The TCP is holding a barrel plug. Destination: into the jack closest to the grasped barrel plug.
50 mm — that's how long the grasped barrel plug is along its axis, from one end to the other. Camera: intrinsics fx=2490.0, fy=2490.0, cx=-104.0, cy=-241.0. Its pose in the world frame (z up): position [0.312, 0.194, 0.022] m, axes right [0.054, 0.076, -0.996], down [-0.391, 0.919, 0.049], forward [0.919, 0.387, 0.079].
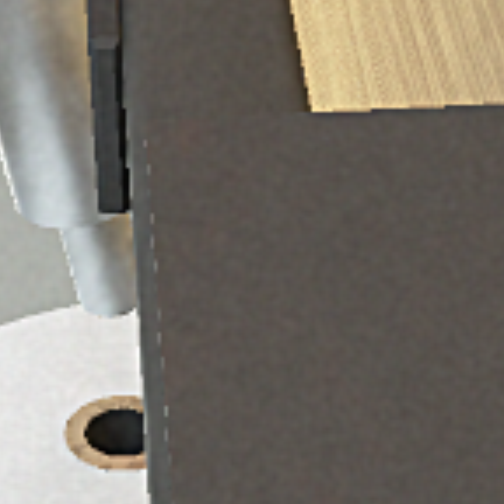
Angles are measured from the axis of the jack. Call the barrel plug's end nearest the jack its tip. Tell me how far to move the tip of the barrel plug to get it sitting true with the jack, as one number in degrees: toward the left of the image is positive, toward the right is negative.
11°
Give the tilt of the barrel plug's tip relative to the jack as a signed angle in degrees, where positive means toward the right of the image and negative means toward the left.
+11°
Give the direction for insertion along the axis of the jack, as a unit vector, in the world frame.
[0.00, 1.00, 0.00]
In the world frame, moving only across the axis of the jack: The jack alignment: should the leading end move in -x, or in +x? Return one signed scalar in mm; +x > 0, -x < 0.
0
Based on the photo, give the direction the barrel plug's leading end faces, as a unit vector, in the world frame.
[0.01, 0.98, -0.19]
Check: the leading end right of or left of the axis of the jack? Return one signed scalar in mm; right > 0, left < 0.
0
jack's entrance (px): (123, 432)
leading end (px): (116, 302)
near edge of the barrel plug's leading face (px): (117, 317)
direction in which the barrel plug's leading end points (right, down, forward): [0.26, 0.89, 0.37]
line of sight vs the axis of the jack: 52 degrees
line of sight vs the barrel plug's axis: 55 degrees
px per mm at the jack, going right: 12.6
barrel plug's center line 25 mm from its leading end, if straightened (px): (102, 21)
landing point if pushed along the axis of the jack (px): (123, 430)
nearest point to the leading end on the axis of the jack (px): (116, 304)
